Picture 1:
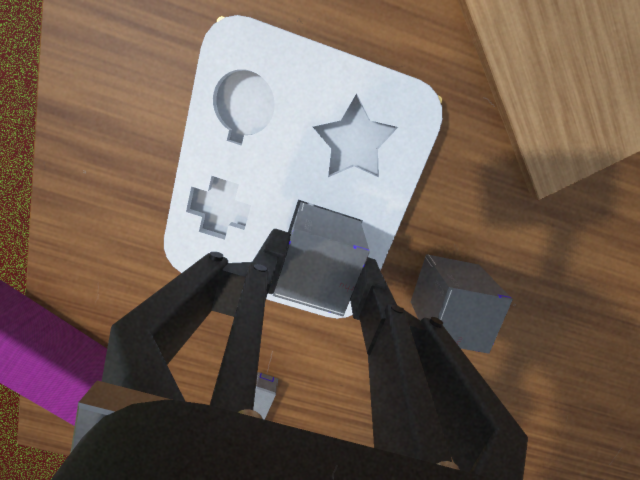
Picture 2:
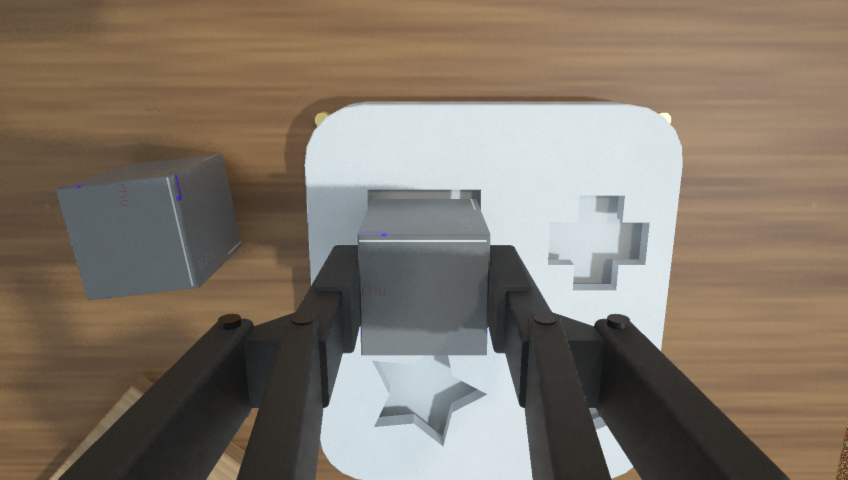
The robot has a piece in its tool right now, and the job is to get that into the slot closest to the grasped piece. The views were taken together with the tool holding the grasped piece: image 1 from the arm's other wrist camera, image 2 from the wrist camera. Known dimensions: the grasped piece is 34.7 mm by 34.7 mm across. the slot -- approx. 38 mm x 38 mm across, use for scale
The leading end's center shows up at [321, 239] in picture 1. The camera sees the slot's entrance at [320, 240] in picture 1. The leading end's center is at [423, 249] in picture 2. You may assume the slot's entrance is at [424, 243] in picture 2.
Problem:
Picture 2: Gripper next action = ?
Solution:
Shift the piece 1.3 mm towards the camera. Then slide it straight in.
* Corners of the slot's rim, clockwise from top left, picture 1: [298, 199], [363, 220], [340, 278], [279, 259]
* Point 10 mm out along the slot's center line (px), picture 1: [319, 246]
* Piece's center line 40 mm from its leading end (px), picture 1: [320, 269]
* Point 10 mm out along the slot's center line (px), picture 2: [424, 252]
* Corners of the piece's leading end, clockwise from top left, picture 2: [373, 200], [474, 200], [472, 295], [375, 295]
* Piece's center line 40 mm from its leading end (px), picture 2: [424, 289]
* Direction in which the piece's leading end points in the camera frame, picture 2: [0.00, -0.27, 0.96]
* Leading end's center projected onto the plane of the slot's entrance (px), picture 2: [423, 247]
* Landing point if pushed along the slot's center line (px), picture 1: [321, 238]
